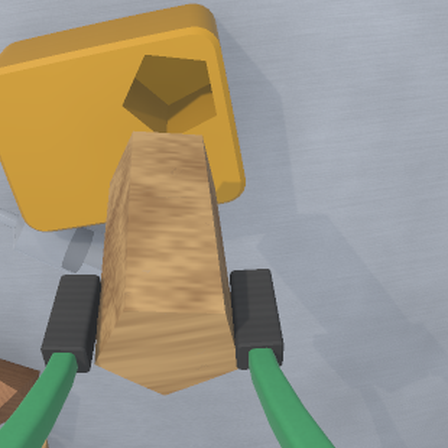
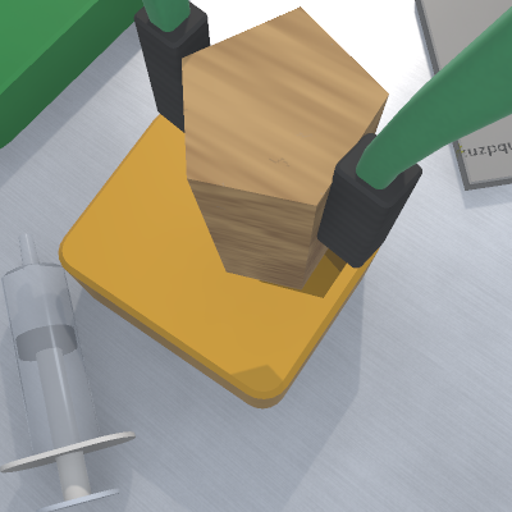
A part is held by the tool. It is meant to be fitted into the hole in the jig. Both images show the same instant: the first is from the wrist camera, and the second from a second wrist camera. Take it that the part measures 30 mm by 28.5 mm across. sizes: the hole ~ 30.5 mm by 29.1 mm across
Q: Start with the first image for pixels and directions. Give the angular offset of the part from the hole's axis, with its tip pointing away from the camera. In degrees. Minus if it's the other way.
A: -5
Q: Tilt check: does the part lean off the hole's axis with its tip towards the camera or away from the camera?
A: towards
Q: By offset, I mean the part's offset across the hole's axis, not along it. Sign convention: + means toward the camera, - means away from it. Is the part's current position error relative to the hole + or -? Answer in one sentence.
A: The error is -.
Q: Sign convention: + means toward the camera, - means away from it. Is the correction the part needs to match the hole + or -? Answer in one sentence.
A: The correction is +.
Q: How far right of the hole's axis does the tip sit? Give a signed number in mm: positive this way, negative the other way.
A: -0.8
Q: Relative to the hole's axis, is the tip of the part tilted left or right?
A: left
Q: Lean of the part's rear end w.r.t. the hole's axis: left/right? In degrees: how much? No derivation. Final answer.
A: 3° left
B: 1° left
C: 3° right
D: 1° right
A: C
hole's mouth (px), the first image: [171, 96]
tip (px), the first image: [164, 171]
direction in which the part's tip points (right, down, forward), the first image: [-0.06, -0.50, 0.86]
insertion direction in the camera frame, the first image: [-0.01, -0.42, 0.91]
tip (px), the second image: [276, 230]
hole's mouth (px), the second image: [302, 248]
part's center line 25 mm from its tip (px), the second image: [275, 196]
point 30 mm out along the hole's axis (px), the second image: [311, 205]
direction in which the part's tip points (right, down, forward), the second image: [0.16, 0.16, 0.97]
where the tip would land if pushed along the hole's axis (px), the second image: [273, 269]
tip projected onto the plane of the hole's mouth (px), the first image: [166, 126]
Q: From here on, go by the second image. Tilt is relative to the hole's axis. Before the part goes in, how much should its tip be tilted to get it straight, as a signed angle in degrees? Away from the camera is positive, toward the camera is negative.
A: -6°
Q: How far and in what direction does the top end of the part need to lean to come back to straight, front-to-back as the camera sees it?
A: 6° away from the camera
